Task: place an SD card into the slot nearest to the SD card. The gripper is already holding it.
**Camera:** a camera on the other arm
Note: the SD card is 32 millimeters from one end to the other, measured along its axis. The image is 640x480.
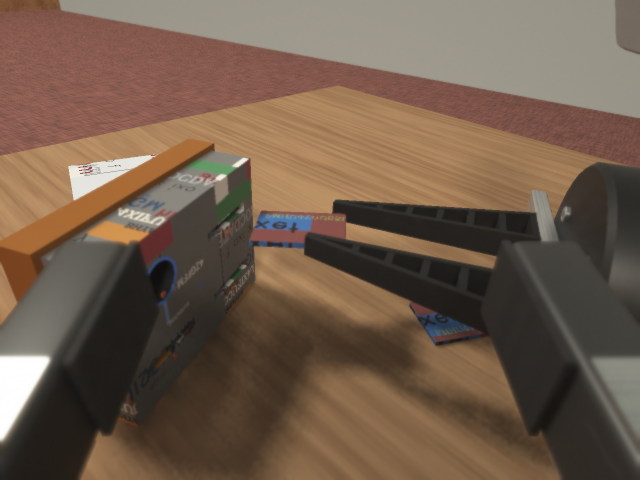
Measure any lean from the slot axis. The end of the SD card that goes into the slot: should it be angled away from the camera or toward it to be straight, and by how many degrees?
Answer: Away from the camera, 13°

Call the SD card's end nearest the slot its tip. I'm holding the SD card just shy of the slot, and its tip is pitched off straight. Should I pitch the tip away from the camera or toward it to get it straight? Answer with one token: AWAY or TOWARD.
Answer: AWAY

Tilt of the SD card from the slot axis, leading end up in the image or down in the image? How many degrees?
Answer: down, 10°

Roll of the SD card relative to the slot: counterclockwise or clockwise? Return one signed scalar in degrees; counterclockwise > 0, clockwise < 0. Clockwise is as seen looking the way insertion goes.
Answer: -4
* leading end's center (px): x=255, y=227
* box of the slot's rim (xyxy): [207, 201, 243, 243]
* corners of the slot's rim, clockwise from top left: x=207, y=233, x=243, y=201, x=243, y=210, x=208, y=243
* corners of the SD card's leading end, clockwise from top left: x=260, y=210, x=261, y=215, x=249, y=246, x=248, y=240
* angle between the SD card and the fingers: 16°
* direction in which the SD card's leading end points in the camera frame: [-1.00, -0.04, 0.04]
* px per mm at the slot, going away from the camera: 1.3
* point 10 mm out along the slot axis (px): x=252, y=226
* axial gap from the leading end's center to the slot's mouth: 11 mm
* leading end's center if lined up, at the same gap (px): x=255, y=227
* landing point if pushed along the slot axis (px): x=227, y=220
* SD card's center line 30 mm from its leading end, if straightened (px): x=335, y=245
